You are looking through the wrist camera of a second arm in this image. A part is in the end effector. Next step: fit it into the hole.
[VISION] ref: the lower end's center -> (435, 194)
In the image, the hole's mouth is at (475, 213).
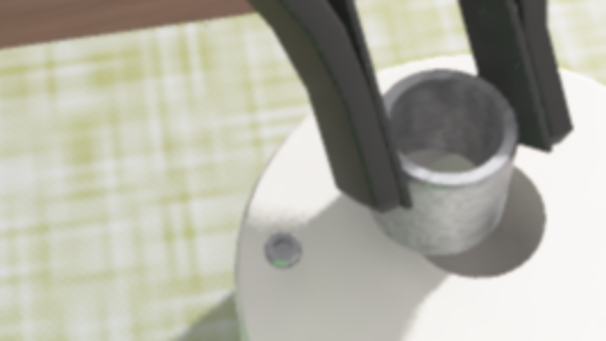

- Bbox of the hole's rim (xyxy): [404, 152, 546, 278]
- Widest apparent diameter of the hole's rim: 143 px
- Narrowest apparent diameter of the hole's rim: 125 px
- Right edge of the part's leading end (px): (503, 206)
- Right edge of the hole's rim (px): (546, 226)
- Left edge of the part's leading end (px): (367, 182)
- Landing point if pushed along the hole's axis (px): (434, 197)
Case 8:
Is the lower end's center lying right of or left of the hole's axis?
Left
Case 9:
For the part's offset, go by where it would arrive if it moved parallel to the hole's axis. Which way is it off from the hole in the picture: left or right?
Left
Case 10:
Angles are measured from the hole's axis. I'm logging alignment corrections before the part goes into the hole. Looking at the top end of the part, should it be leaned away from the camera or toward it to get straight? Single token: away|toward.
toward
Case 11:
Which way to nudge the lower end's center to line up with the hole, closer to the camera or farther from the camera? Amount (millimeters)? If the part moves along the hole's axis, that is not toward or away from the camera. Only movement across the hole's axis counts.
1.7 mm closer
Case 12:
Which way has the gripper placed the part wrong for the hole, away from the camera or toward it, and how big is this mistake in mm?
Away from the camera, 1.7 mm.
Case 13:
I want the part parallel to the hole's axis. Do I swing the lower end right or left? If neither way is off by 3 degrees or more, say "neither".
neither
